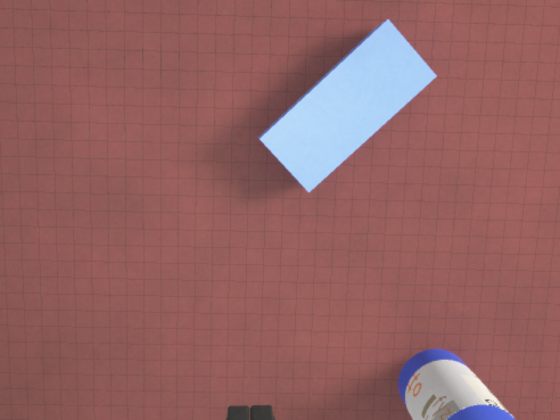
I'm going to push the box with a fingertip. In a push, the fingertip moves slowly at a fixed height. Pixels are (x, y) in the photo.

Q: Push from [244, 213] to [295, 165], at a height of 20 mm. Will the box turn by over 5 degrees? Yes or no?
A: No
